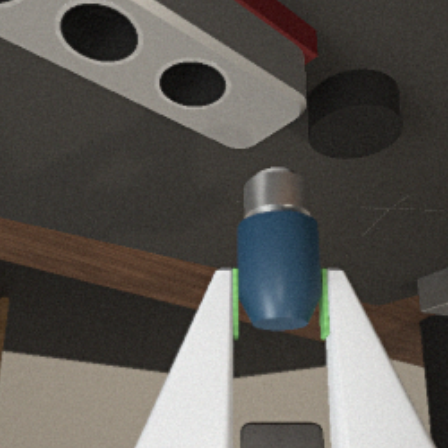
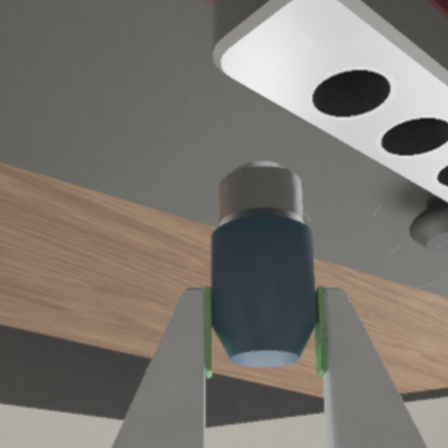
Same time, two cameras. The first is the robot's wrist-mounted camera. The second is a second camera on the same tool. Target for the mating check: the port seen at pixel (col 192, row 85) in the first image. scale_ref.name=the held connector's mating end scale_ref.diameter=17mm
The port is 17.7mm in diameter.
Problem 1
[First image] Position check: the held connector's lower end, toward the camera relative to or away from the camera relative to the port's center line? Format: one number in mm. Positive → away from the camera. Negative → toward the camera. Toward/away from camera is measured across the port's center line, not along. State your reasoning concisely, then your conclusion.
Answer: The first image: tip at [276, 179], port at [192, 85]
The second image: tip at [259, 176], port at [350, 94]
Let g be the gap along the axis, d the offset away from the first image's camera, and s the offset to the right in the first image
s ≈ 21.9 mm
In the first image it looks 21.7 mm out along the axis: 0.78 g + 0.62 d - 0.06 s = 21.7
In the second image it looks 13.2 mm out along the axis: 0.82 g - 0.55 d - 0.14 s = 13.2
Solving: g = 24.3 mm, d = 6.6 mm
Answer: 6.6
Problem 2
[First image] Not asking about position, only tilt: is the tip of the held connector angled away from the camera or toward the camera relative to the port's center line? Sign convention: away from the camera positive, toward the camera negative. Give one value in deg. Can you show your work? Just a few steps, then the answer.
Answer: If it were straight, the held connector would be seen about 61° from end-on
It's seen about 61° from end-on
Its tail end leans 61 - 61 = 0°
Answer: 0
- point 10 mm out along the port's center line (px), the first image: [192, 117]
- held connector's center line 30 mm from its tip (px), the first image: [279, 287]
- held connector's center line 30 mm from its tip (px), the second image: [263, 313]
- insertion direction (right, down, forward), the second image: [0.00, -0.96, 0.29]
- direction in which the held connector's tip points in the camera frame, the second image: [0.00, -0.96, 0.29]
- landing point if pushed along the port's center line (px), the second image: [256, 76]
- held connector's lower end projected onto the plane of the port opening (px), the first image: [273, 100]
